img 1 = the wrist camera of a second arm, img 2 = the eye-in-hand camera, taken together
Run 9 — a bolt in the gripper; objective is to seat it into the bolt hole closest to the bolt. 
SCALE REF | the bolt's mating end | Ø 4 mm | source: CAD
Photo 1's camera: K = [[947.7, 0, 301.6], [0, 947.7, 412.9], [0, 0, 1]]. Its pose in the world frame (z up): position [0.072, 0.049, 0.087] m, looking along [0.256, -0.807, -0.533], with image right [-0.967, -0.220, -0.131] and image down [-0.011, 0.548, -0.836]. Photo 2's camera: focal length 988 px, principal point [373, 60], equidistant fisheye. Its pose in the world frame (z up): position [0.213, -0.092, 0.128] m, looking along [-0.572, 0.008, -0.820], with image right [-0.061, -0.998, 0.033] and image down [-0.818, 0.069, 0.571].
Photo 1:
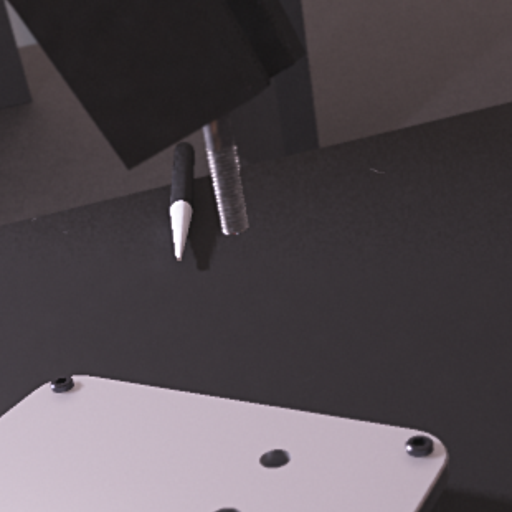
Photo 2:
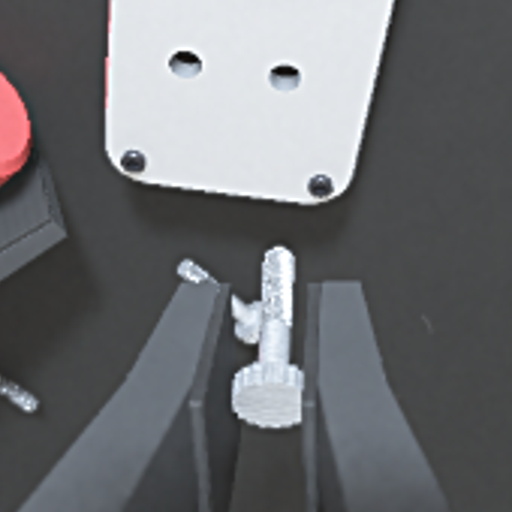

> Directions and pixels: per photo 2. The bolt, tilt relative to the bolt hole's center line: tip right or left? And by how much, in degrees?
0°

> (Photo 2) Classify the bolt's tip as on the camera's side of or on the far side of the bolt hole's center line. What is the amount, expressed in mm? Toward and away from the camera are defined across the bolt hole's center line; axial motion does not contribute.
0 mm
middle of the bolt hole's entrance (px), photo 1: [275, 458]
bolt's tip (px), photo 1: [235, 229]
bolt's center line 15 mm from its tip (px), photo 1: [217, 128]
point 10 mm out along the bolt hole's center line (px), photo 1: [266, 409]
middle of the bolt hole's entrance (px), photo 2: [285, 78]
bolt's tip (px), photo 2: [279, 257]
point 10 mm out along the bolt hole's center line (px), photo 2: [282, 115]
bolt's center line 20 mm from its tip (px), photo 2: [273, 376]
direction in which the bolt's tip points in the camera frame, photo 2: [-0.03, -0.57, 0.82]
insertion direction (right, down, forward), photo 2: [-0.03, -0.57, 0.82]
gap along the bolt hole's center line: 41 mm
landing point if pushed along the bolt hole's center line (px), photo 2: [289, 77]
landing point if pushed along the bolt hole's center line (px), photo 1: [276, 456]
